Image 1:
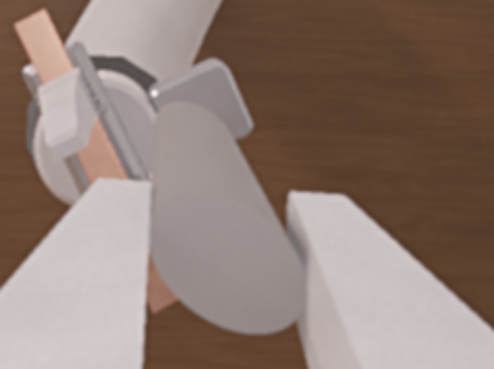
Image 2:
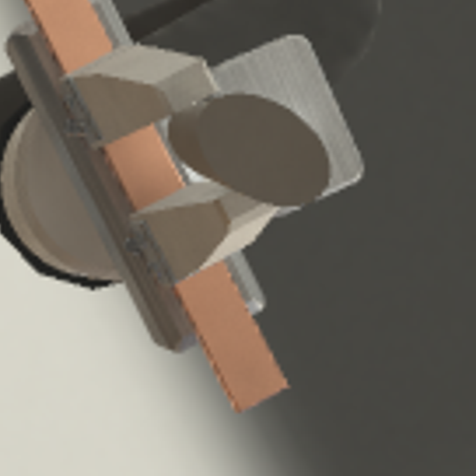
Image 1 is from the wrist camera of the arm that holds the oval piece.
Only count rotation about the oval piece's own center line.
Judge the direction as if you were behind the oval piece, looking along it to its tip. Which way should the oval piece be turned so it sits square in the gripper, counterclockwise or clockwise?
Counterclockwise
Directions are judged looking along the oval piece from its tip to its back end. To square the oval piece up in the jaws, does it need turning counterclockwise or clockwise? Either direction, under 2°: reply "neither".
Clockwise
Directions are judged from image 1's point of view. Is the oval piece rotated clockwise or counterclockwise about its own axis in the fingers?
Clockwise
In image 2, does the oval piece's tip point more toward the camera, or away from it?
Toward
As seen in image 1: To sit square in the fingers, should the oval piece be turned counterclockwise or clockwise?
Counterclockwise
